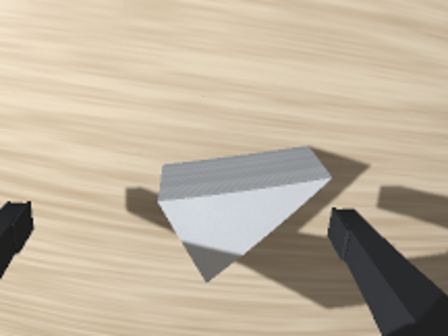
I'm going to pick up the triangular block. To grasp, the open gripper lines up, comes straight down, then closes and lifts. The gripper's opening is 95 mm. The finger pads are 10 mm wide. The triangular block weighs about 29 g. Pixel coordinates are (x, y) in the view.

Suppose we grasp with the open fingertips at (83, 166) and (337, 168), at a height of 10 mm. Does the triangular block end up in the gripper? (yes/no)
yes
